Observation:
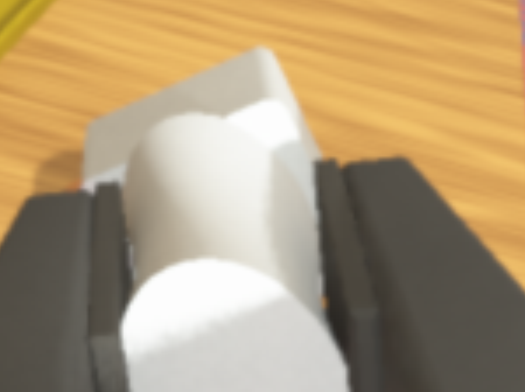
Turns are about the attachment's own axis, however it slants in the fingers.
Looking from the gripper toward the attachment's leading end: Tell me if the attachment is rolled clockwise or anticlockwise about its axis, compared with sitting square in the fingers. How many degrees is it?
19.3 degrees anticlockwise
